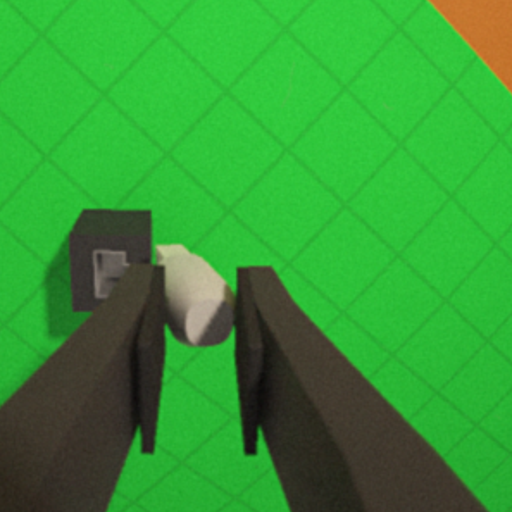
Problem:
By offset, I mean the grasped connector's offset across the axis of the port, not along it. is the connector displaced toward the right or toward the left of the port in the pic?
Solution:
toward the right
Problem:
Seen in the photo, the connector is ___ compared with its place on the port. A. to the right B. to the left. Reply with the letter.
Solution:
A
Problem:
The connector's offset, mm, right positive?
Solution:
14.7 mm
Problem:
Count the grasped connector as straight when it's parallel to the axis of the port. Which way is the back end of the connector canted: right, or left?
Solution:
It's canted right.
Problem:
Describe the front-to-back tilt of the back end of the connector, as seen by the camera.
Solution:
Leaning toward the camera
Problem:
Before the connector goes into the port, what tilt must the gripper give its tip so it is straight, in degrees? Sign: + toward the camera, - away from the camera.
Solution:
+4.1°
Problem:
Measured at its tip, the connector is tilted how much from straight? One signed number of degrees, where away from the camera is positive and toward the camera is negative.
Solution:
+4.1°
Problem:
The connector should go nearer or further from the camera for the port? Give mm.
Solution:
Further, 6.9 mm.
